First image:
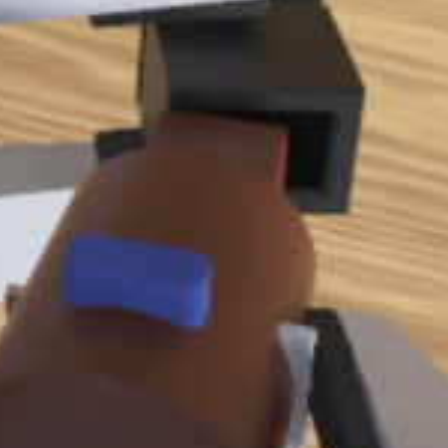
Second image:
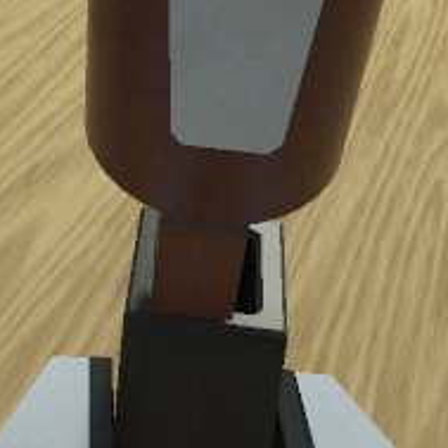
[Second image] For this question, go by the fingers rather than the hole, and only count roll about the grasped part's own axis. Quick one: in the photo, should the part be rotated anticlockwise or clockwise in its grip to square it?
It should be rotated clockwise in its grip.
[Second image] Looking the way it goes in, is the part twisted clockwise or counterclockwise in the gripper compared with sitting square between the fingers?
It's twisted counterclockwise in the gripper.
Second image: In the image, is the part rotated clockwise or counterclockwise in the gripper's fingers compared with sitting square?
counterclockwise
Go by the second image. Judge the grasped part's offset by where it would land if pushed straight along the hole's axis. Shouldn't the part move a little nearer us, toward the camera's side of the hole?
No
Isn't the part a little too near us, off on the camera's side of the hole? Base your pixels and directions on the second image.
Yes
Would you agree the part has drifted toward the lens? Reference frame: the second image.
Yes
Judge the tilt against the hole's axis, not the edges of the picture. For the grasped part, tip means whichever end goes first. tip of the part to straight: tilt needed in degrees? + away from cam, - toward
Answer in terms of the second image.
-18°
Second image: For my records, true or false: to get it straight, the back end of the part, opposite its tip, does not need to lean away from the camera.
False
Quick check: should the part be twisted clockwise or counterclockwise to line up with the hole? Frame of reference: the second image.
clockwise
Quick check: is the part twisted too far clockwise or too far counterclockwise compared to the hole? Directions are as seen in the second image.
counterclockwise
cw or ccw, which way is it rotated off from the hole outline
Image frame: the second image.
ccw
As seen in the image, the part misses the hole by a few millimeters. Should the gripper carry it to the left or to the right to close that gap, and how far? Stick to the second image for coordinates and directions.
To the right, 1 mm
